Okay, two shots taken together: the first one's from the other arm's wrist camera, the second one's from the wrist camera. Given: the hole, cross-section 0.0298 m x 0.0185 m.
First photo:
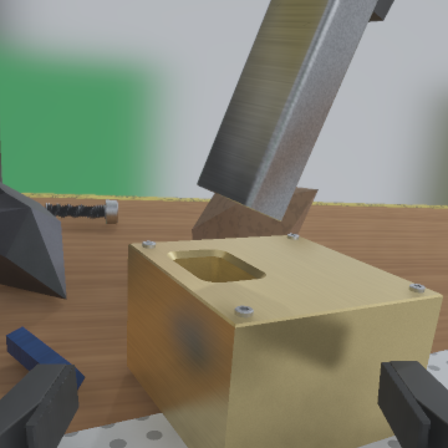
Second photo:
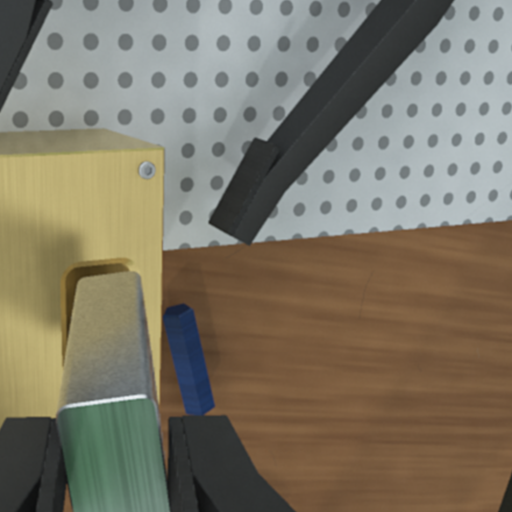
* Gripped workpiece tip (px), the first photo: (237, 203)
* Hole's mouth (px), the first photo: (214, 264)
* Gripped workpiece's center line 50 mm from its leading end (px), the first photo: (307, 36)
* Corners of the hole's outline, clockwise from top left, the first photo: (169, 253), (218, 250), (264, 276), (209, 281)
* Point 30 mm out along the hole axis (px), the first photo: (221, 167)
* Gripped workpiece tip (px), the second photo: (115, 326)
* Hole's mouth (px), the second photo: (101, 320)
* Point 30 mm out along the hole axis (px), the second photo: (143, 359)
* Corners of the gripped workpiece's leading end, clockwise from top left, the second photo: (75, 278), (140, 269), (154, 373), (92, 381)
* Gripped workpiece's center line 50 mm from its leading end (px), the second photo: (116, 411)
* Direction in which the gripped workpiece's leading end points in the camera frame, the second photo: [-0.02, -0.30, 0.95]
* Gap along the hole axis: 20.3 mm
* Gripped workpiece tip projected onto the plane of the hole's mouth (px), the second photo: (89, 302)
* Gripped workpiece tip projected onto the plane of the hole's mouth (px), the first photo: (232, 268)
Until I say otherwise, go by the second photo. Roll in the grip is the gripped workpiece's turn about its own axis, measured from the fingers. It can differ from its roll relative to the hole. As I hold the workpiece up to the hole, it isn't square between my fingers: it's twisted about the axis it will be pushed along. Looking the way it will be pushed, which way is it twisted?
Counterclockwise
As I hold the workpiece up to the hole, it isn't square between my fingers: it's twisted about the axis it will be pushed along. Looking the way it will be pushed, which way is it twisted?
Counterclockwise
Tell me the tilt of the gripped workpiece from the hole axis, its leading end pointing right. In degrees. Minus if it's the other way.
20
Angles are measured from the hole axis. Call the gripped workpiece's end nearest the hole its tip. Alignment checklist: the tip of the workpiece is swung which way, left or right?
right
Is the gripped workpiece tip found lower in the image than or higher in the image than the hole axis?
Higher
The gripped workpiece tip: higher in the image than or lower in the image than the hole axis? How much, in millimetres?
Higher, 5.5 mm
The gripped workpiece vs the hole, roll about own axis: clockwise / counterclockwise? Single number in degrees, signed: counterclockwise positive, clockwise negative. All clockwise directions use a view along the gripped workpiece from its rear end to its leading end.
8
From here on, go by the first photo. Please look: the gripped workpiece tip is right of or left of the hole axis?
Right
